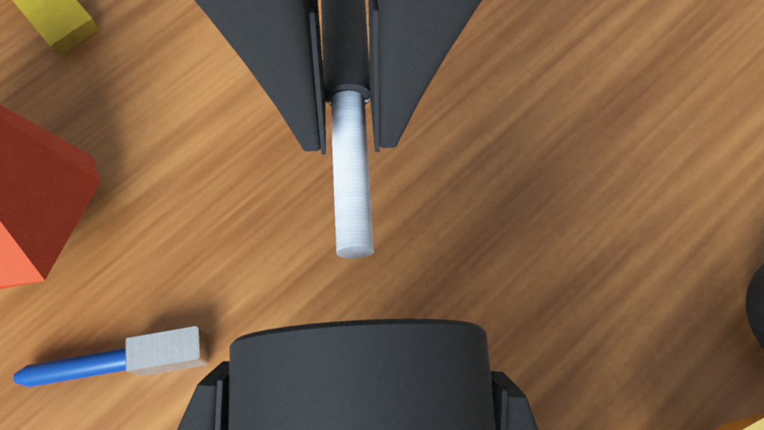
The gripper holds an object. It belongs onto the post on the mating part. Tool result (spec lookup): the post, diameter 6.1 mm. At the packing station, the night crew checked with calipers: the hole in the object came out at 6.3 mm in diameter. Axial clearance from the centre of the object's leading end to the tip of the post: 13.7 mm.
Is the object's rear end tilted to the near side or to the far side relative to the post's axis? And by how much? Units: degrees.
Far side, 5.1°

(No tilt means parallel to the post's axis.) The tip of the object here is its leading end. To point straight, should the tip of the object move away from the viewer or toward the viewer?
away
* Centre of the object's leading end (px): x=358, y=336
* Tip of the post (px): x=355, y=252
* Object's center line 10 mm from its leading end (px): x=362, y=403
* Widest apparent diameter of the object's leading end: 256 px
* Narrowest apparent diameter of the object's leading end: 29 px
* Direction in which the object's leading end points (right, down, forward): [-0.06, -0.96, 0.29]
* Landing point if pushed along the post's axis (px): x=354, y=252
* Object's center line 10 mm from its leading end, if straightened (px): x=362, y=403
